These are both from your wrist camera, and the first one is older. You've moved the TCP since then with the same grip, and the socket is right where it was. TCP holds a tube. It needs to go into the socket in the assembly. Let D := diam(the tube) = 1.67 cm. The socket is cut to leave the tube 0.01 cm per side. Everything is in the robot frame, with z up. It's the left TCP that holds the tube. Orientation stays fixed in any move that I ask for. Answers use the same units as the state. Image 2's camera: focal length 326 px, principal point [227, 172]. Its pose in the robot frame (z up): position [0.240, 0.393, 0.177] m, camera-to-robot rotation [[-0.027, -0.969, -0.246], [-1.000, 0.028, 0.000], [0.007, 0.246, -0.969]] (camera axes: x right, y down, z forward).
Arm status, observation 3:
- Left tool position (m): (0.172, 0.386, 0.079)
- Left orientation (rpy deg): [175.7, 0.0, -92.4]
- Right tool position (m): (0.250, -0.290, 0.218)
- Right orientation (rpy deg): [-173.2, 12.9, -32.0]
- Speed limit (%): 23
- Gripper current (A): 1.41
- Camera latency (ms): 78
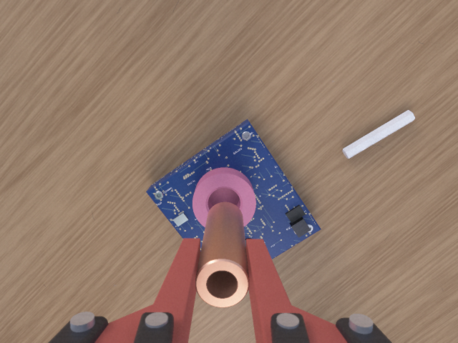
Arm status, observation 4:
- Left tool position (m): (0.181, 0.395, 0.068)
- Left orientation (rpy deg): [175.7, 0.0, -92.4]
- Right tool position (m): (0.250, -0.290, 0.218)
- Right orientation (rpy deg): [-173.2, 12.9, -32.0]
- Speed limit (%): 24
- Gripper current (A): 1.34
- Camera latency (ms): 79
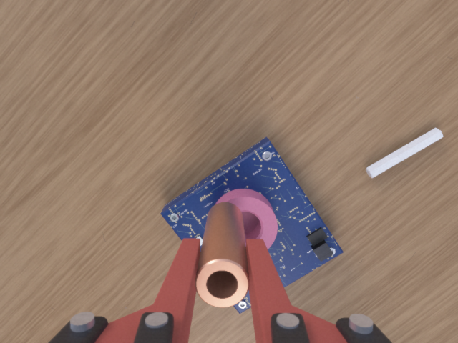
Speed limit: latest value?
24%
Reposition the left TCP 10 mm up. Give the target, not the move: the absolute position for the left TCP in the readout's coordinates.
(0.181, 0.395, 0.078)
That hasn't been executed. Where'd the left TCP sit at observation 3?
(0.172, 0.386, 0.079)
